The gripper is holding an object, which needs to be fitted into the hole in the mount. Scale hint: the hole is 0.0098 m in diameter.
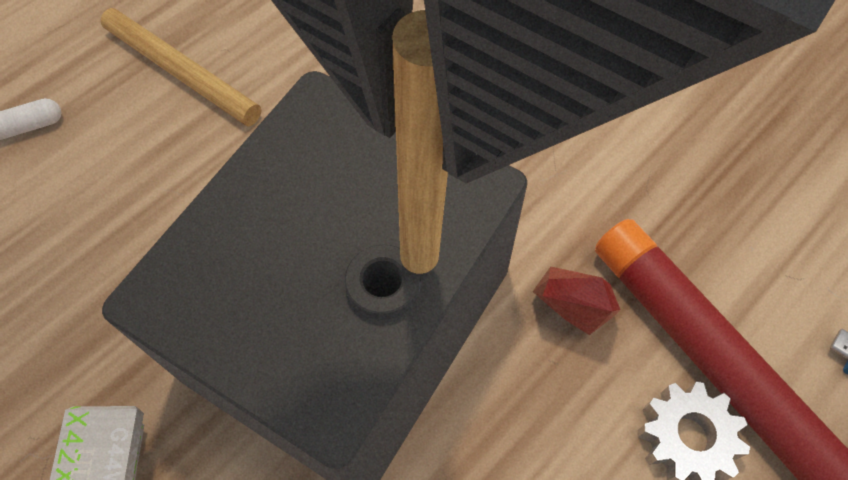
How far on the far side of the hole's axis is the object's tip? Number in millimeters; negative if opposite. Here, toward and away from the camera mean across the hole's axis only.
+2.9
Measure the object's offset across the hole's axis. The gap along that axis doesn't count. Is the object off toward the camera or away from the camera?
away from the camera
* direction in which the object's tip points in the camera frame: [-0.02, 0.37, 0.93]
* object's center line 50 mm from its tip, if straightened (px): (413, 133)
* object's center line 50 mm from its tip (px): (423, 152)
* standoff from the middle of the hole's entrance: 4.2 mm
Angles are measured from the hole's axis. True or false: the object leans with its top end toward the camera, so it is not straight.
True
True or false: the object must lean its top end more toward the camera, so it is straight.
False
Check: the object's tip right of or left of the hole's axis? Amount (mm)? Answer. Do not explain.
right, 9.6 mm
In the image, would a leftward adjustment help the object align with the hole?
Yes
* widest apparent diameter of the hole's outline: 40 px
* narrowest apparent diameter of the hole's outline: 36 px
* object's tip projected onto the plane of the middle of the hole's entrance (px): (419, 262)
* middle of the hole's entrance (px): (382, 277)
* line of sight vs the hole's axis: 24.3°
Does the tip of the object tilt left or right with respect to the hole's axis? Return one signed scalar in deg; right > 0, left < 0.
-1.4
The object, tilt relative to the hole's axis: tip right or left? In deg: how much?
left, 1.4°
